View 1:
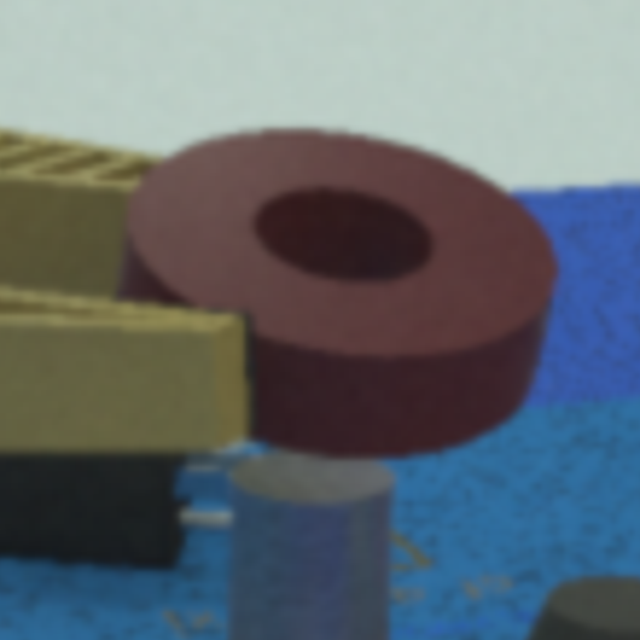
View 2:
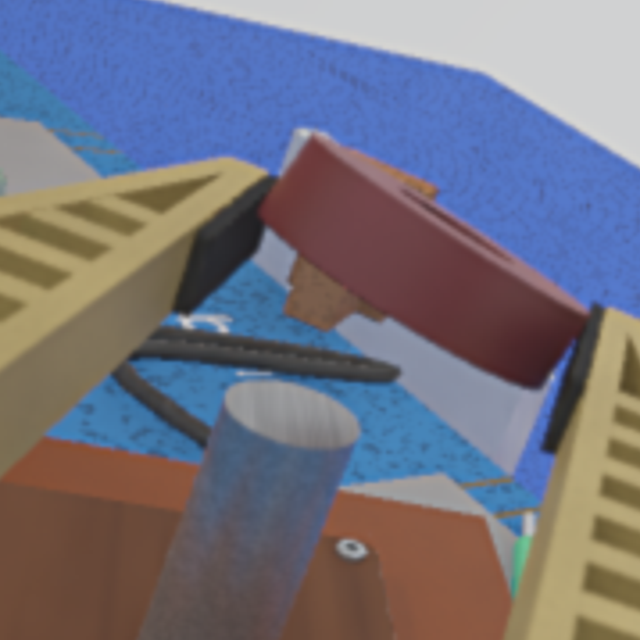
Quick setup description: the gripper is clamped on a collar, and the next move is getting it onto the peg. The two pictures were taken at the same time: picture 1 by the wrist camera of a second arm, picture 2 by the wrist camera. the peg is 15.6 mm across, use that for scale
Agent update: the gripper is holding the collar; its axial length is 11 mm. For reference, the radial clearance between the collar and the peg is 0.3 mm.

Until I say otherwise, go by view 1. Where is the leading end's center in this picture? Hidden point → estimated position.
[326, 335]

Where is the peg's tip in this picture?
[313, 475]

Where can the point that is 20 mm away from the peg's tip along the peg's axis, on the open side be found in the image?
[318, 271]

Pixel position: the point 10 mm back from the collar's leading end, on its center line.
[342, 241]

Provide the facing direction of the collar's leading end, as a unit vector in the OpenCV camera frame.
[-0.14, 0.88, 0.46]

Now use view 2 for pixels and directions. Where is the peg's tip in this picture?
[293, 413]

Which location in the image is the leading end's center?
[404, 301]

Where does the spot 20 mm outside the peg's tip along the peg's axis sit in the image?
[350, 260]

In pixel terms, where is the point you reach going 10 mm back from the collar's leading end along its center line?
[452, 231]

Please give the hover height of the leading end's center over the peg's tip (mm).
16.1 mm

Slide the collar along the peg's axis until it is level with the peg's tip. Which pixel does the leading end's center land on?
[359, 419]

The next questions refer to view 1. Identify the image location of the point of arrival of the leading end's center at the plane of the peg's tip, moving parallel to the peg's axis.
[321, 504]

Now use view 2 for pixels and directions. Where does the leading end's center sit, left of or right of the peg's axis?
Right

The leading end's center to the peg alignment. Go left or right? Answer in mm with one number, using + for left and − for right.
7.2

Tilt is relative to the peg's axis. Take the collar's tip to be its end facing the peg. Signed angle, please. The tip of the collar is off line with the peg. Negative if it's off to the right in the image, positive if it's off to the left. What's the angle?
13°

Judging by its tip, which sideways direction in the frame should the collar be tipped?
Right

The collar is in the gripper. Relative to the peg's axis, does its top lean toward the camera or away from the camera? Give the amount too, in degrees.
Away, 13 degrees

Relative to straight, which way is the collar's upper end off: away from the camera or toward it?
Its upper end is off away from the camera.

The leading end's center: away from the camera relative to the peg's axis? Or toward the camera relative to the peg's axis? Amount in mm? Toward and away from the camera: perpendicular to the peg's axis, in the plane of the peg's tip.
Away, 3.8 mm

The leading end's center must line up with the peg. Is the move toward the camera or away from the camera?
Toward

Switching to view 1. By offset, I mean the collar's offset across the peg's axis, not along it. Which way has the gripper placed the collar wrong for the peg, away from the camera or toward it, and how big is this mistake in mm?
Toward the camera, 8.1 mm.
